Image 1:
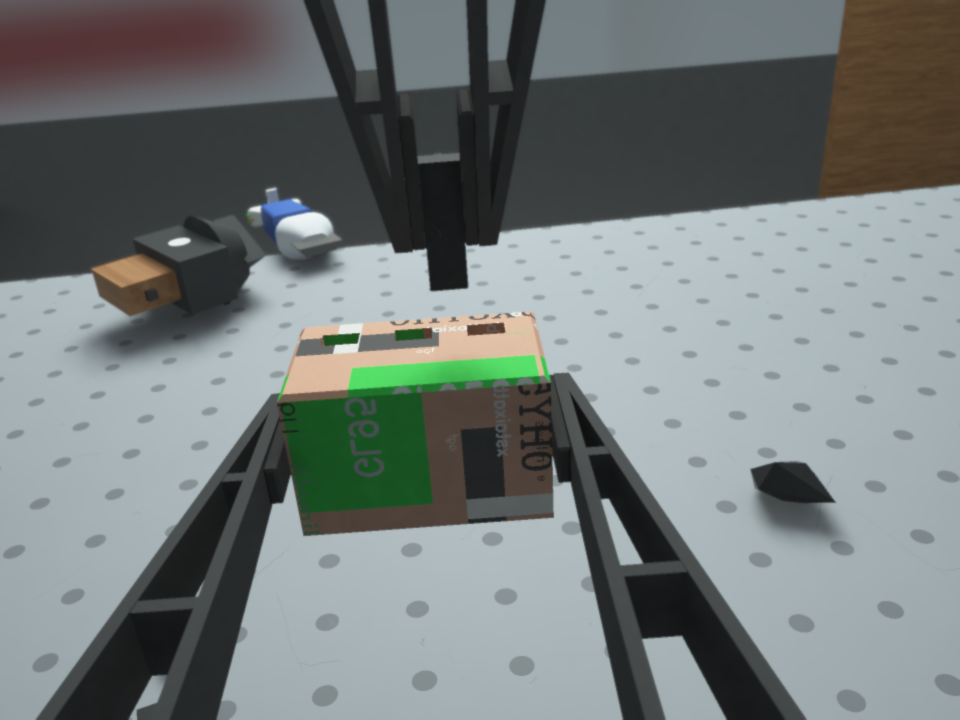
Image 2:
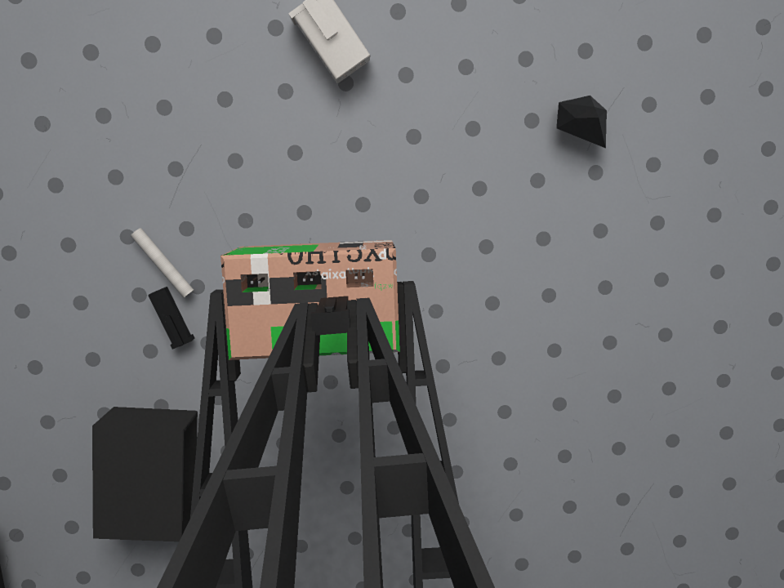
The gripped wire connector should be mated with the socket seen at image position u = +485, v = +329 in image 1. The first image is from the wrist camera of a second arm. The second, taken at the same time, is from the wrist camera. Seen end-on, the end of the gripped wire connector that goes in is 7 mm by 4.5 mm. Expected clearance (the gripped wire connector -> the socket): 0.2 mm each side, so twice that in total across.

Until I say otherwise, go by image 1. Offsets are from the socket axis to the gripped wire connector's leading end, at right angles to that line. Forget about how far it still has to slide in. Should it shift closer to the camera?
No
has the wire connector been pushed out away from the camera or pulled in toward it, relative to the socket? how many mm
pulled in toward the camera, 5 mm
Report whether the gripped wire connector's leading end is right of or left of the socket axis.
left
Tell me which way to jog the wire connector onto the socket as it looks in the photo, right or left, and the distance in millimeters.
Right, 6 millimeters
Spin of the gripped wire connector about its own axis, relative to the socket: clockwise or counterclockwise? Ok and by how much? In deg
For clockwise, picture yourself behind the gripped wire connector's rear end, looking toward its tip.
counterclockwise, 2°
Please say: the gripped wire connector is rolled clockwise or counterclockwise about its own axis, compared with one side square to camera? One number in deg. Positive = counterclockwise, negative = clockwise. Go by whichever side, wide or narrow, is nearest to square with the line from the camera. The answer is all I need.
1
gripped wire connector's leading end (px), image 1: (448, 286)
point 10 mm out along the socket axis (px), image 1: (483, 281)
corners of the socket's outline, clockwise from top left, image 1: (466, 325), (504, 322), (505, 333), (467, 335)
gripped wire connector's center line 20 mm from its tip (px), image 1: (440, 178)
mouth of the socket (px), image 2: (359, 278)
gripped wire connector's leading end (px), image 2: (335, 305)
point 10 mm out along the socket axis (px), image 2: (359, 283)
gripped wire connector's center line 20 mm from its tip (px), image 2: (331, 320)
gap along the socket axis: 12 mm
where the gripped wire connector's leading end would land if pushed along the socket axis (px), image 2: (337, 298)
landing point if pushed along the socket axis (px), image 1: (453, 343)
